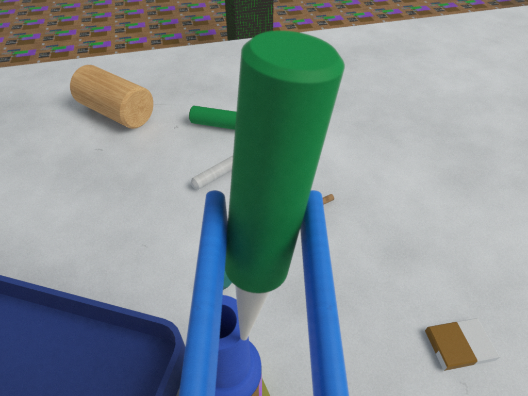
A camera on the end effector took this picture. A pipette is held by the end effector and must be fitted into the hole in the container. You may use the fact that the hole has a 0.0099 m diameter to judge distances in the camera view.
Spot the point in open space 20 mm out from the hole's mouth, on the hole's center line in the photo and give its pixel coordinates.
[211, 283]
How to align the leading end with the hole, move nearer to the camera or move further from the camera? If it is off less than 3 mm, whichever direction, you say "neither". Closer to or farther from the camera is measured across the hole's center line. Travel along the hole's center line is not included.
Further
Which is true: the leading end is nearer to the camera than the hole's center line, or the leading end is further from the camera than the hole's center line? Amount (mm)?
Nearer, 6.5 mm
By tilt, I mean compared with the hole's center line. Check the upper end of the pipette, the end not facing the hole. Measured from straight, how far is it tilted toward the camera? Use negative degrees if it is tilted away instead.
-2°
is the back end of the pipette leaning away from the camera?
yes
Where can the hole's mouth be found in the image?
[218, 321]
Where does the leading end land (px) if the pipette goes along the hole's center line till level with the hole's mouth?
[244, 340]
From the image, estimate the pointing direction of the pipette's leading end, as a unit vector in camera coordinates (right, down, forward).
[-0.12, 0.71, 0.69]
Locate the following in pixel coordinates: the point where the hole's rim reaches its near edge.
[220, 338]
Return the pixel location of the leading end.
[243, 336]
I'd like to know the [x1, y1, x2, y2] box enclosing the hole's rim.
[200, 304, 236, 338]
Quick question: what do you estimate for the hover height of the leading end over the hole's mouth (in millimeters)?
2.1 mm
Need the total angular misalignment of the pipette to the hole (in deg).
8 degrees
